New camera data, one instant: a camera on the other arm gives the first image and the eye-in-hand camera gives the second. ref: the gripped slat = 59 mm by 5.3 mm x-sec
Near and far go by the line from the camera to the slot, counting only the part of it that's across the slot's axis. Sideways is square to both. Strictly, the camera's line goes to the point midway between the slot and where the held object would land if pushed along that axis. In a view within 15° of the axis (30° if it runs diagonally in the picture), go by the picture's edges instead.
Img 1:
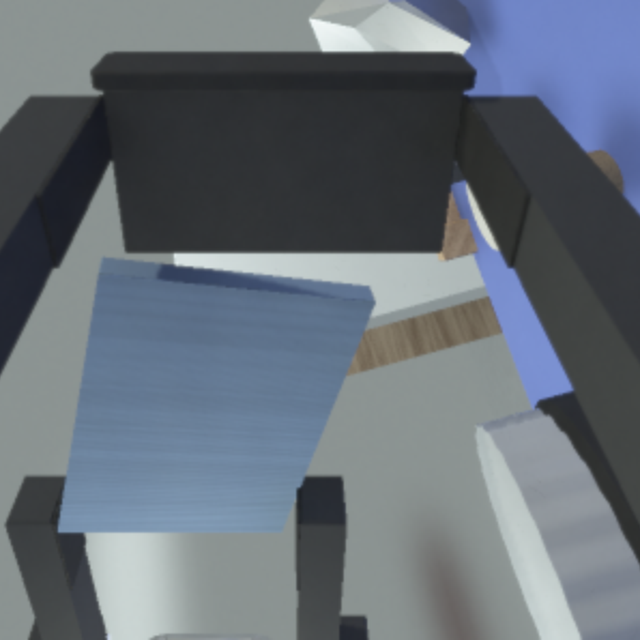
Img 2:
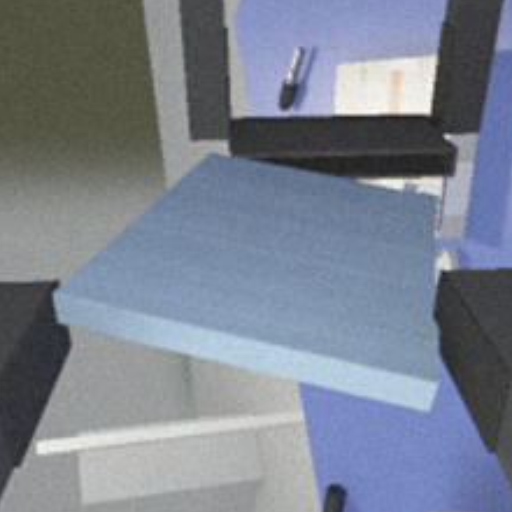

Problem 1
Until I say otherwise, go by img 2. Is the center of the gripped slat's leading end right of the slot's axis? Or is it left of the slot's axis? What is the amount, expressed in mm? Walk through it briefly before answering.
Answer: Leading end at (318, 183), slot at (344, 166)
Gap along the axis ≈ 10.7 mm
Pushed straight in, it lands at (314, 171)
Its miss has a component of 29.9 px left
Scale that way ≈ 3.72 px/mm
Offset = 29.9 / 3.72 = 8.0 mm
So: left, 8.0 mm
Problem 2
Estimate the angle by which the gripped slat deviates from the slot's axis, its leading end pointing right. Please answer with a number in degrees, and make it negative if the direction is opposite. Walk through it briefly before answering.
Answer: Leading end at (318, 183)
50 mm back along its center line: (280, 260)
If it were straight, that would be at (345, 264)
The difference has a component of 58.5 px left
At about 5.21 px/mm, that's 58.5 / 5.21 = 11.2 mm
Its rear end leans asin(11.2 / 50) = 13° that way, so its leading end points right
So: 13
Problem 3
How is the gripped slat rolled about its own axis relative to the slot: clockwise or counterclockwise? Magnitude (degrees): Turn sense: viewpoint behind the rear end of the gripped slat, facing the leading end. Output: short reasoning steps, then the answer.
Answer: Across its leading end, its midline runs from (209, 161) to (431, 205)
Matched to the slot, that would run from (209, 177) to (435, 189)
So it's rolled about 8° clockwise
So: clockwise, 8 degrees
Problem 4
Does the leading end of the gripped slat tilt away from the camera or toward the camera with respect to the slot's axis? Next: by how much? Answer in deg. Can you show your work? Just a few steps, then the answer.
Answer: Leading end at (318, 183)
50 mm back along its center line: (280, 260)
If it were straight, that would be at (345, 264)
The difference has a component of 25.7 px toward the camera
At about 4.71 px/mm, that's 25.7 / 4.71 = 5.5 mm
Its rear end leans asin(5.5 / 50) = 6° that way, so its leading end points away from the camera
So: away, 6 degrees
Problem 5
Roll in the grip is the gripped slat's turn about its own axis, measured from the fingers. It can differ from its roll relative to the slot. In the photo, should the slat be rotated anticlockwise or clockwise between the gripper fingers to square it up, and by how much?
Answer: It should be rotated 8° anticlockwise between the fingers.
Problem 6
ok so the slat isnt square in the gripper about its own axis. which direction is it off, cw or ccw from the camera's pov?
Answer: cw
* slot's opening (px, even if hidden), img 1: (283, 241)
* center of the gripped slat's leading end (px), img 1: (244, 279)
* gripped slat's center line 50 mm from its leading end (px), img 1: (198, 438)
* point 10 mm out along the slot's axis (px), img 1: (283, 281)
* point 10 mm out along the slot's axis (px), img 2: (349, 177)
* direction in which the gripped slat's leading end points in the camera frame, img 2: [0.23, -0.49, 0.84]
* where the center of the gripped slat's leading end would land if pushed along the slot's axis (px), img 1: (242, 238)
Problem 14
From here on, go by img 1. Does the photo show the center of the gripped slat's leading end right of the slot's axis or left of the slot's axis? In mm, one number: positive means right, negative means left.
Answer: -8.2
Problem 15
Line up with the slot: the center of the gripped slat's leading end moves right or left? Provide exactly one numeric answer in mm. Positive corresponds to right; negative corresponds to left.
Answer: 8.2
